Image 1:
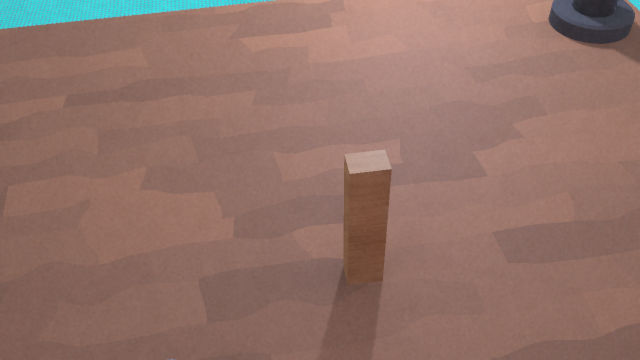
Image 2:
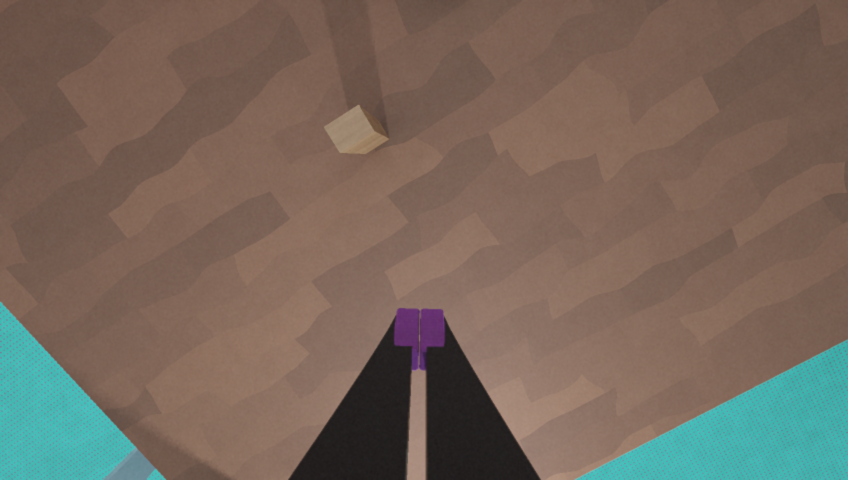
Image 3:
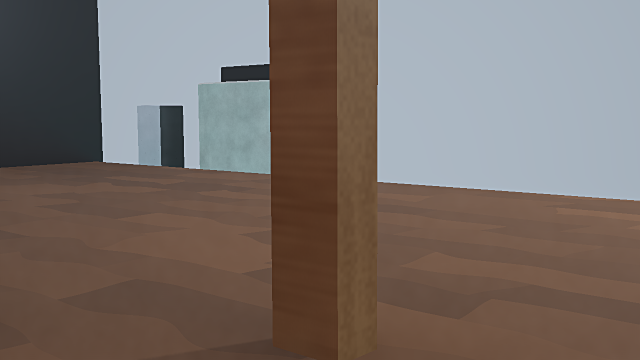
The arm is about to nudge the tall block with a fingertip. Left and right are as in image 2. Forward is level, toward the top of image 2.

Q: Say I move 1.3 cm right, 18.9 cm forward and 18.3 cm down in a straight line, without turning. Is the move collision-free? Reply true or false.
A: true
